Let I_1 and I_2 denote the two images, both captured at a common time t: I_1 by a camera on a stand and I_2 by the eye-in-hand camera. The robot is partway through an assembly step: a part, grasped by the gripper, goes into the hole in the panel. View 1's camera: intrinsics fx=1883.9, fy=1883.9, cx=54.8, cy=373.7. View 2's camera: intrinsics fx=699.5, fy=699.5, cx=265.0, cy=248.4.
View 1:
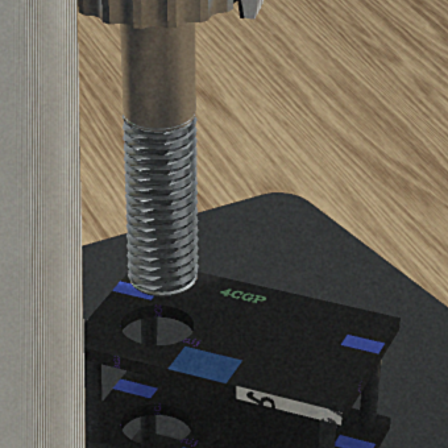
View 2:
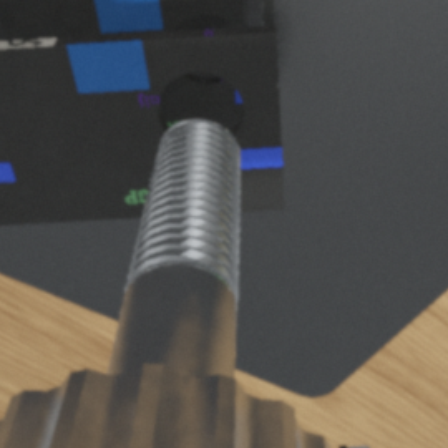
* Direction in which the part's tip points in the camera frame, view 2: [-0.02, -0.59, 0.81]
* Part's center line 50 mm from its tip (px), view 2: x=182, y=291
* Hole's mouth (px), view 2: x=200, y=111
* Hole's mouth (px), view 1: x=157, y=325
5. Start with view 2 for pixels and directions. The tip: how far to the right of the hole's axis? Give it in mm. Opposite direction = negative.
+0.7
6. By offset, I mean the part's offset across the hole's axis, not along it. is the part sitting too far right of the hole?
yes
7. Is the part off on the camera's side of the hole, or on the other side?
the other side
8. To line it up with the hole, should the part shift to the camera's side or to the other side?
the camera's side
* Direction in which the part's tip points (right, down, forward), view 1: [0.05, 0.79, 0.62]
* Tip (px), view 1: x=163, y=278
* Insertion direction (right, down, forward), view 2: [-0.02, -0.65, 0.76]
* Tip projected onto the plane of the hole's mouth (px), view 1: x=162, y=318
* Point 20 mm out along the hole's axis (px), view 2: x=196, y=156
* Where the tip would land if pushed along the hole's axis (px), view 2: x=202, y=125
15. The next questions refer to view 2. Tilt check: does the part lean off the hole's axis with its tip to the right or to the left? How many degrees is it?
Right, 1°
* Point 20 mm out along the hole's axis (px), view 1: x=158, y=265
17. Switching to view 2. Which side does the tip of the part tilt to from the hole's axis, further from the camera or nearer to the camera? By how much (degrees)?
Further, 4°
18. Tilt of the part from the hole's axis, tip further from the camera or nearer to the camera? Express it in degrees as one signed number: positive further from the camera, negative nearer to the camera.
+4
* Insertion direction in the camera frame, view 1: [0.02, 0.82, 0.57]
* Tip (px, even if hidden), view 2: x=199, y=155
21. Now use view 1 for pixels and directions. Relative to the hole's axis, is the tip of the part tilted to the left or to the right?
Right
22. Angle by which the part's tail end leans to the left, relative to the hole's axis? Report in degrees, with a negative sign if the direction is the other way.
+2
